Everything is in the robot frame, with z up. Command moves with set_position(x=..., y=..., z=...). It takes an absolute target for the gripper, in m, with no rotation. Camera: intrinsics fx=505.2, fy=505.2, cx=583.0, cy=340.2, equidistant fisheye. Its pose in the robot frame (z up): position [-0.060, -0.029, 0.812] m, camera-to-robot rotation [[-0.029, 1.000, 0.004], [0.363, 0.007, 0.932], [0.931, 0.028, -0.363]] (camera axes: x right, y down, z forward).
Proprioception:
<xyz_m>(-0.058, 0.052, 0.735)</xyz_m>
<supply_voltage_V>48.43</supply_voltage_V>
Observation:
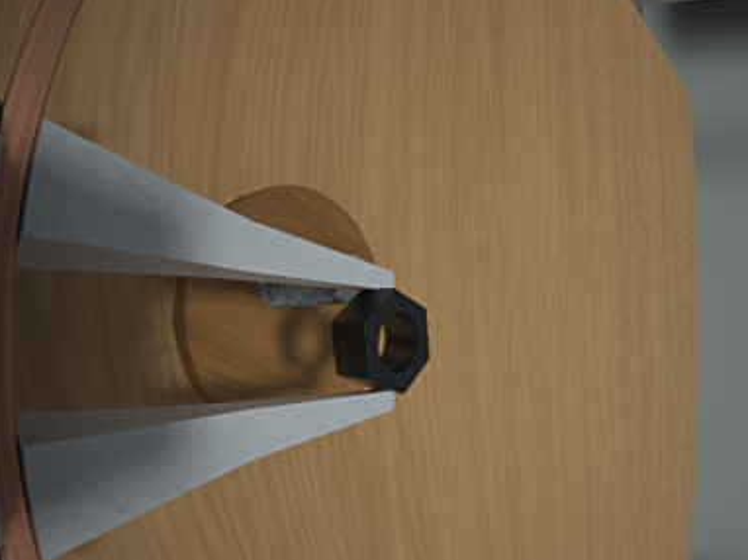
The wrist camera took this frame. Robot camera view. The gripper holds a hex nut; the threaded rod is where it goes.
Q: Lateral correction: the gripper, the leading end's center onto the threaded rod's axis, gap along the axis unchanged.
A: set_position(x=-0.072, y=0.055, z=0.735)
